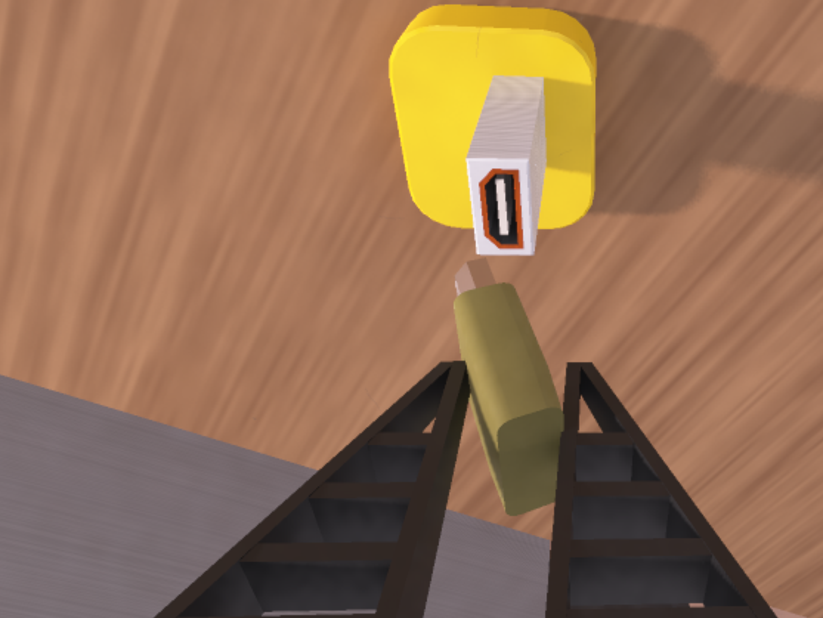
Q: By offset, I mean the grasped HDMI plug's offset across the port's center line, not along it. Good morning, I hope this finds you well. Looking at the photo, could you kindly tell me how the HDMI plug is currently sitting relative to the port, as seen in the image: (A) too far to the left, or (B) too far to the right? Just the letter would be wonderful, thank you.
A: A

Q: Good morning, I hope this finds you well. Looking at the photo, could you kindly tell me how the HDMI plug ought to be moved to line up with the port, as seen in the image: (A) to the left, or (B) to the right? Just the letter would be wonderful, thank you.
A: B

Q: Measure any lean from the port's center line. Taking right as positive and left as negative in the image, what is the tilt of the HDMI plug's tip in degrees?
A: -21°

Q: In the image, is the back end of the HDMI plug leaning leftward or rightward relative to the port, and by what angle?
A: Rightward, 21°

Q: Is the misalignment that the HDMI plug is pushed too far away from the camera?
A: Yes
